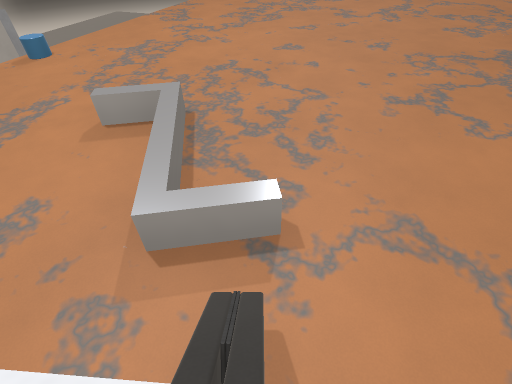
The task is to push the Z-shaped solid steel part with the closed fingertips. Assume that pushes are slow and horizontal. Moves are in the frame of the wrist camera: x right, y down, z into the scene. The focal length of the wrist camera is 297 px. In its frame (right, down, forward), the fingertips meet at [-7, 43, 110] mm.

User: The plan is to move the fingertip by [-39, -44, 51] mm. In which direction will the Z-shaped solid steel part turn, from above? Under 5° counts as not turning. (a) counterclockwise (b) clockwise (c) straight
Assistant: c

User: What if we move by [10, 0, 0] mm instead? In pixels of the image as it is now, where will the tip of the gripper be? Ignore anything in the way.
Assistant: [264, 308]
